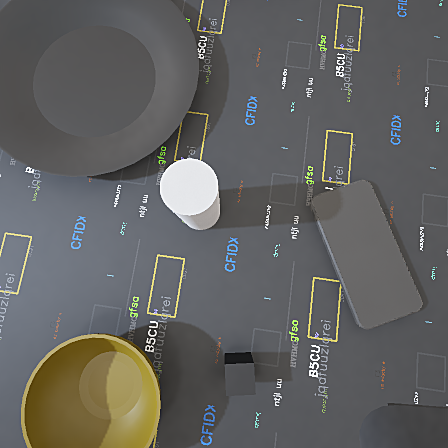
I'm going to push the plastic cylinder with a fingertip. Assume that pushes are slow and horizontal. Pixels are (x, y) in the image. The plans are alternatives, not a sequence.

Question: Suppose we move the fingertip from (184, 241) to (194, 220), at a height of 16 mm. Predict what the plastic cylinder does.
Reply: It slides along, and stays upright.

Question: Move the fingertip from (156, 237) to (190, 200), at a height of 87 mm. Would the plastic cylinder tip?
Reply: Yes.
